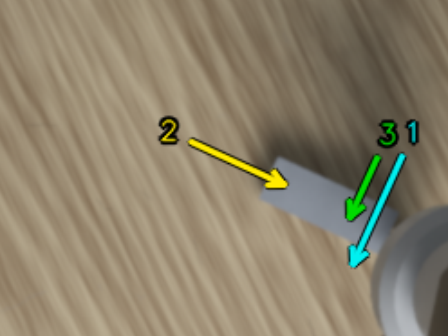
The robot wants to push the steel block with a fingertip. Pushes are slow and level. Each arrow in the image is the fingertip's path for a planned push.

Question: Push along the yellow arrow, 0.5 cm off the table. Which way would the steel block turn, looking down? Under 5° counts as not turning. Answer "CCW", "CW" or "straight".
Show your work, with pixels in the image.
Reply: The push goes from [191, 141] to [283, 184].
In the image, it goes mostly right.
The center of mass is at [328, 205].
The push's line passes through the center of mass.
Pushing right, through the center of mass, slides it with almost no turn.
Answer: straight
